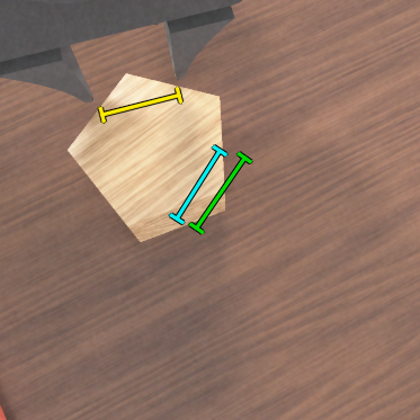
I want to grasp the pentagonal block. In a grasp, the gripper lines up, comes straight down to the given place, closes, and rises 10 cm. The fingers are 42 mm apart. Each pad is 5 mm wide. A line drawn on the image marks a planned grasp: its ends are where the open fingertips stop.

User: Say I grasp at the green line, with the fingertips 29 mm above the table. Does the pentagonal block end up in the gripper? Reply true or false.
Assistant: false
